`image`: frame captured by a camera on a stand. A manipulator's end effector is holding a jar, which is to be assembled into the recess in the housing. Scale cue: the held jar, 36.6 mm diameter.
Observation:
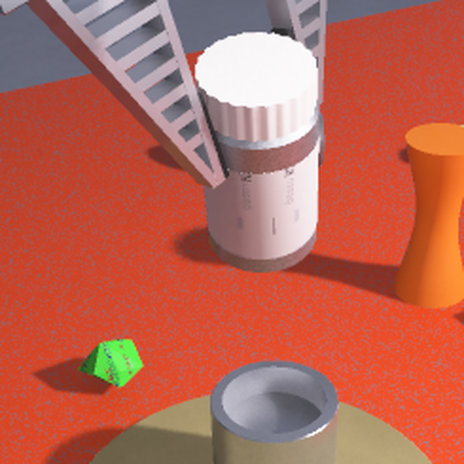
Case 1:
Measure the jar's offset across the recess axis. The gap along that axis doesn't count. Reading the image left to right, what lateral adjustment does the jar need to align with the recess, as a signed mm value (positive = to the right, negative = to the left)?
+3.3 mm
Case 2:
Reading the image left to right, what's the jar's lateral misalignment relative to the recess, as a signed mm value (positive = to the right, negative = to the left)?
-3.3 mm
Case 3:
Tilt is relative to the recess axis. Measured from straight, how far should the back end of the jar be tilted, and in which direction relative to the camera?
16°, away from the camera
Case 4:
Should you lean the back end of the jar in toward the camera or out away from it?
away
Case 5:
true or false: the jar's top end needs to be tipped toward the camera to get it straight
false
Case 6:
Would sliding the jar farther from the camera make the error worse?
Yes
